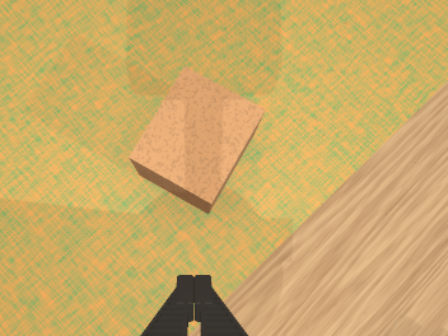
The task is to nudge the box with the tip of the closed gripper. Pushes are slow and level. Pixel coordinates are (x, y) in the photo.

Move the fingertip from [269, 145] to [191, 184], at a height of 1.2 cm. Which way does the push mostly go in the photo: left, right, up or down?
left

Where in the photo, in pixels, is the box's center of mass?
[197, 145]

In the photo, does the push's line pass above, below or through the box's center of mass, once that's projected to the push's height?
Below it

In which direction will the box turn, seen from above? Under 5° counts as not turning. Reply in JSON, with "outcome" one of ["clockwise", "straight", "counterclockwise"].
{"outcome": "clockwise"}
